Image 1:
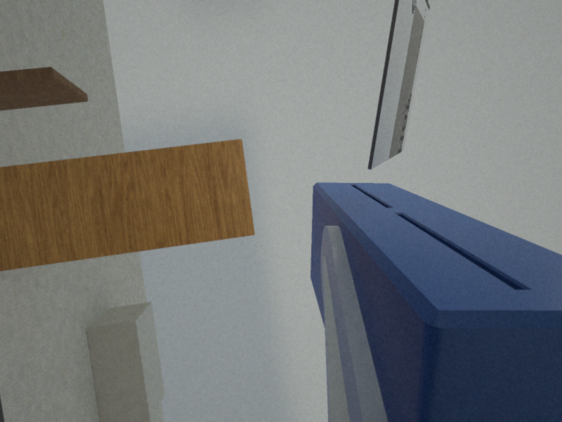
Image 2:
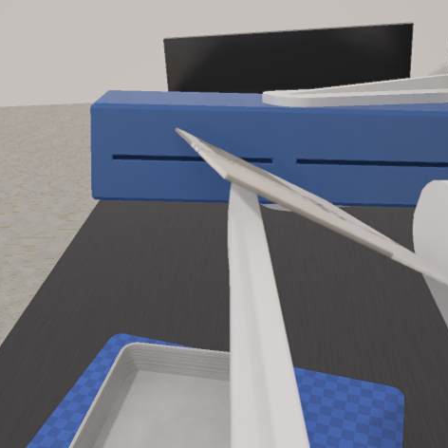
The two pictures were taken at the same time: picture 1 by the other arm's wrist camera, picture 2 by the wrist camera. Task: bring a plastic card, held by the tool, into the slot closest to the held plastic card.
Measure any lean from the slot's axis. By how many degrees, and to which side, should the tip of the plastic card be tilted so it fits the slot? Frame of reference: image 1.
6.2° to the right
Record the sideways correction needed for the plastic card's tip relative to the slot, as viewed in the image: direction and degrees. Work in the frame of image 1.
Right, 6.2°
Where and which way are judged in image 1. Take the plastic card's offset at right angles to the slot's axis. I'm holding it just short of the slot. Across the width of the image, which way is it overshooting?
To the right.
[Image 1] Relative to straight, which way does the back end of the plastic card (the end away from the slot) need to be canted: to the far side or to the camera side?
Far side
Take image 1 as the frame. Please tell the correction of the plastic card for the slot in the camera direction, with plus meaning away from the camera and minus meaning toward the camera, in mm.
+17.3 mm
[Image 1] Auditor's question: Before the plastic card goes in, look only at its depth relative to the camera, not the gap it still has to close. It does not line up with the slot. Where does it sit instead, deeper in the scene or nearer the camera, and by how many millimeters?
Nearer the camera, 17.3 mm
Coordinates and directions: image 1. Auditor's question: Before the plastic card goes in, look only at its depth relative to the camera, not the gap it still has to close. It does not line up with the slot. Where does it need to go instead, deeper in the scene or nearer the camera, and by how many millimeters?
Deeper in the scene, 17.3 mm
